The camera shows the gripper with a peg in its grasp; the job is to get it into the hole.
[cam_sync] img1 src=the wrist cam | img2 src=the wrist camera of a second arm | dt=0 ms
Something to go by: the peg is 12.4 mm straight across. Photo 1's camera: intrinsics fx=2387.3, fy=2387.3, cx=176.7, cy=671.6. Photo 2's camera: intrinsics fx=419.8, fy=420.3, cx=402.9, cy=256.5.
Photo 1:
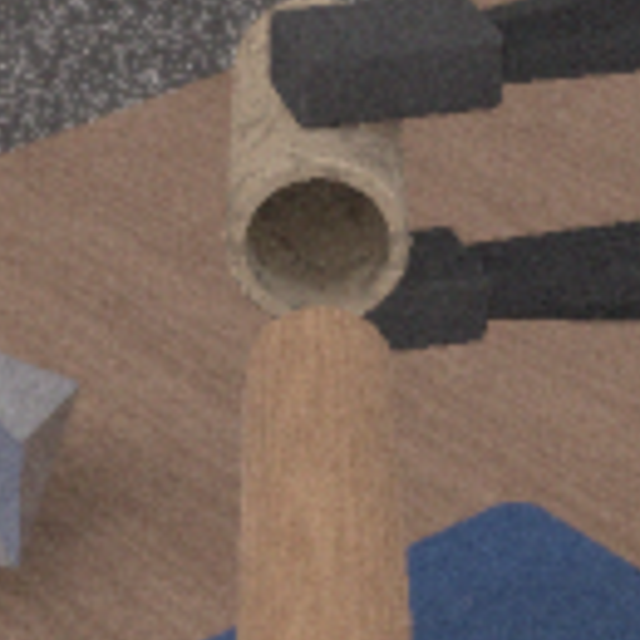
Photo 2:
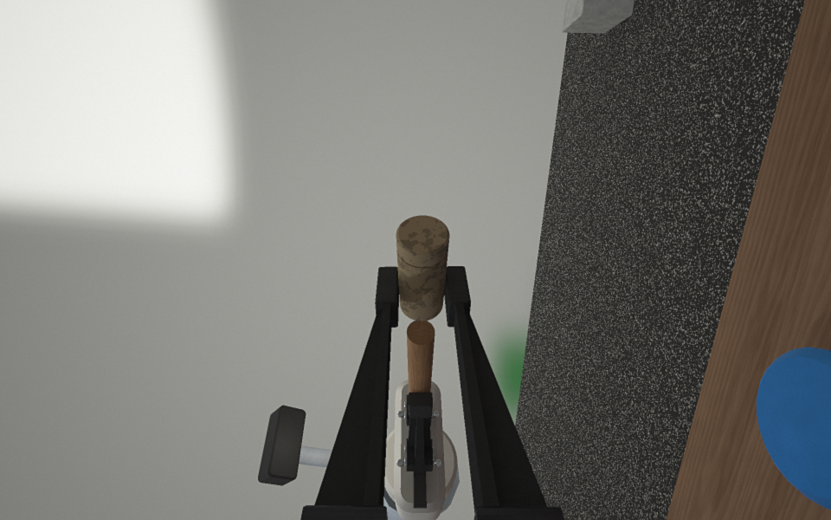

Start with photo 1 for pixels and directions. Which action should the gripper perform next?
It's lined up and straight, so guide it straight in.
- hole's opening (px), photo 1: (317, 245)
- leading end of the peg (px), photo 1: (319, 372)
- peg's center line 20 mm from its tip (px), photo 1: (321, 500)
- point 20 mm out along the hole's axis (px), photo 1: (319, 351)
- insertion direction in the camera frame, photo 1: [0.04, -0.59, 0.80]
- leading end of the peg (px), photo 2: (420, 331)
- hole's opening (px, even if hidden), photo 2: (421, 302)
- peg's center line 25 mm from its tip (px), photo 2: (420, 357)
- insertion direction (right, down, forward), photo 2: [-0.02, -0.63, -0.78]
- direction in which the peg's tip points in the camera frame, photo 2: [-0.02, -0.63, -0.78]
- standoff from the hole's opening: 24 mm
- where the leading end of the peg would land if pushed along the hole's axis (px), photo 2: (421, 302)
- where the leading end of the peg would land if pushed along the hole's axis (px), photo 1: (317, 245)
